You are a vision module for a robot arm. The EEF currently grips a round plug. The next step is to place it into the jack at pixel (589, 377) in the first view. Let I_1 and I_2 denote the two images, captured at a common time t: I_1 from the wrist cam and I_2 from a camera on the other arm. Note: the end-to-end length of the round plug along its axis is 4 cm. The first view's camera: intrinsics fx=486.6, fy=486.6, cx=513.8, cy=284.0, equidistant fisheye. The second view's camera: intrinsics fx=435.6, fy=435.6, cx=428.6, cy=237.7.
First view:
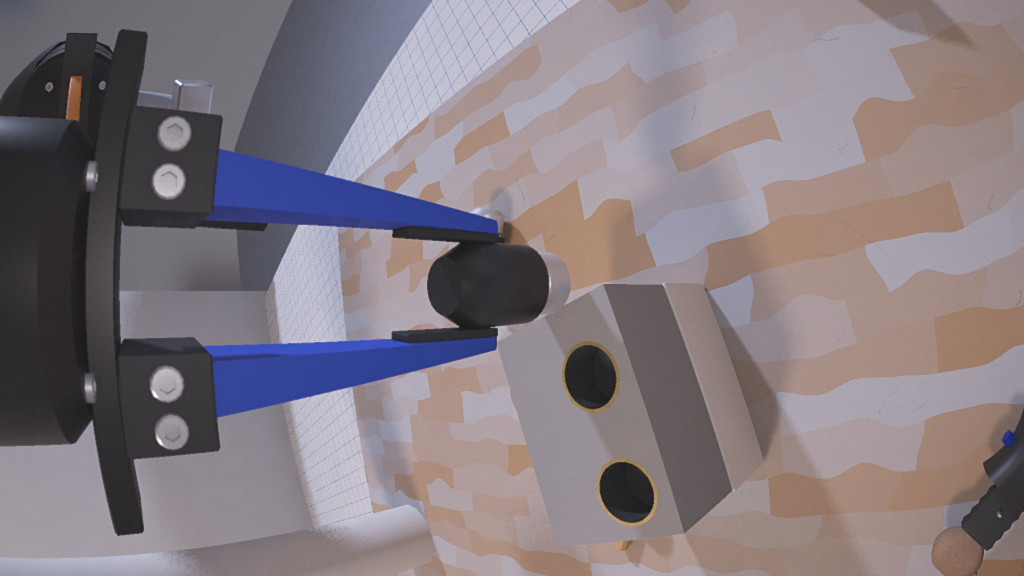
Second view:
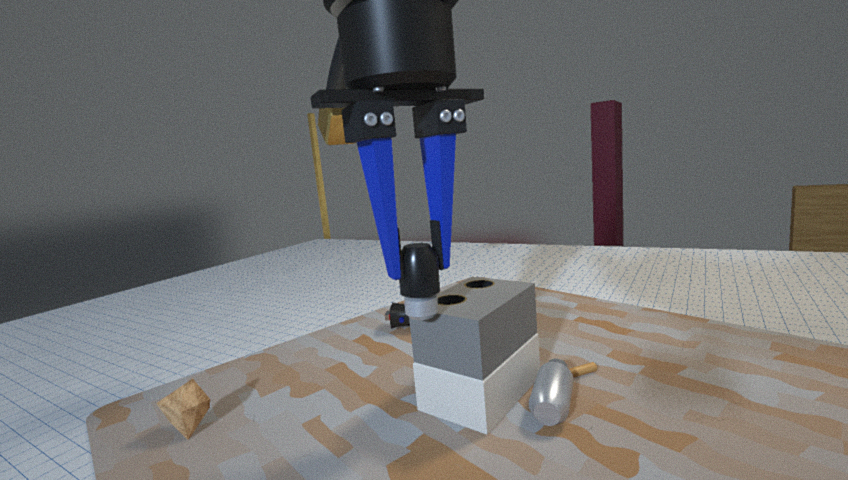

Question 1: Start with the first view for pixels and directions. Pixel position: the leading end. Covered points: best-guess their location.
(552, 283)
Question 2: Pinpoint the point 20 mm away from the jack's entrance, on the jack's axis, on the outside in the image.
(541, 387)
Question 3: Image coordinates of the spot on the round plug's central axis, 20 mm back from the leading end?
(504, 284)
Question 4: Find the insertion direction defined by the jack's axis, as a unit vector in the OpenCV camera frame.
[0.72, 0.01, 0.69]
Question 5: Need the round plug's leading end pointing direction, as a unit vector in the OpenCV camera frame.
[0.72, -0.02, 0.70]
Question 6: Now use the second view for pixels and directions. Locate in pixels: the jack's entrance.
(450, 299)
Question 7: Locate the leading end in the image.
(422, 316)
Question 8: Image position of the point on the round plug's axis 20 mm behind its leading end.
(419, 281)
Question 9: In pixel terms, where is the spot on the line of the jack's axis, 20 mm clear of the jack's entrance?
(447, 268)
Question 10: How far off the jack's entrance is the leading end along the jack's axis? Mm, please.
0 mm
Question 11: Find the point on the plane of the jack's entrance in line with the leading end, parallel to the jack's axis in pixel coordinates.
(422, 316)
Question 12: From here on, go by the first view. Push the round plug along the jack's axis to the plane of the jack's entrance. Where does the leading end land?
(553, 283)
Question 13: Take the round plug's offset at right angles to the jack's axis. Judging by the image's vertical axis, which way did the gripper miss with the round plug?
Up
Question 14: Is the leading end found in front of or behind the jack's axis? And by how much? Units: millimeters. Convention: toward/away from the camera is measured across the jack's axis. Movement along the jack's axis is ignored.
10 mm behind
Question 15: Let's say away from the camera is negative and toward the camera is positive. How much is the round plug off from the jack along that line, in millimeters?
-10 mm
